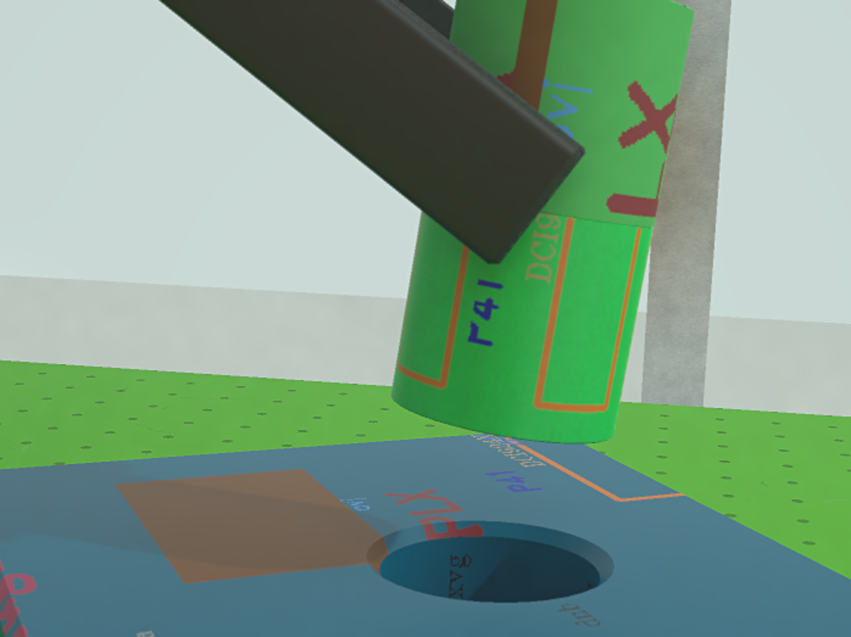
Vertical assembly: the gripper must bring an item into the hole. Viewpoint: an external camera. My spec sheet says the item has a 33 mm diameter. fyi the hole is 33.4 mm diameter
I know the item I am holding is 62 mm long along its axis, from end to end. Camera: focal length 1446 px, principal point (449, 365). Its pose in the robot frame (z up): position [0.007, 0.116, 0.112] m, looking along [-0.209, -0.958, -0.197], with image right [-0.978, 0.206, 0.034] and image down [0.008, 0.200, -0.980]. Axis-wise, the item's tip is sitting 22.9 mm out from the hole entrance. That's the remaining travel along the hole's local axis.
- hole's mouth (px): (490, 558)
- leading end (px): (501, 415)
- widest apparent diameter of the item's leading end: 226 px
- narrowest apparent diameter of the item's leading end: 42 px
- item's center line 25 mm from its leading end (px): (531, 246)
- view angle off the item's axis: 79 deg
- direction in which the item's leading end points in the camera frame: [-0.17, 0.97, 0.16]
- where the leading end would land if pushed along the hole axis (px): (495, 564)
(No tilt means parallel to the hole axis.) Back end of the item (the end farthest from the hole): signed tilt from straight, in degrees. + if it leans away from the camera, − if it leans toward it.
2°
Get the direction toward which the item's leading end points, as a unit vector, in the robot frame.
[0.14, 0.01, -0.99]
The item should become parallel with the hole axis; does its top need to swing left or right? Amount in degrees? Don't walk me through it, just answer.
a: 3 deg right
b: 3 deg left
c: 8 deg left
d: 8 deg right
c
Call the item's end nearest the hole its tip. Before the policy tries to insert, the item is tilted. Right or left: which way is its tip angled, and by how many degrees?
Left, 8 degrees
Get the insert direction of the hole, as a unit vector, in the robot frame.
[0.00, 0.00, -1.00]
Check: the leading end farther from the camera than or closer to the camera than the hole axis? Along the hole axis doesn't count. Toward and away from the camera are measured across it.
closer
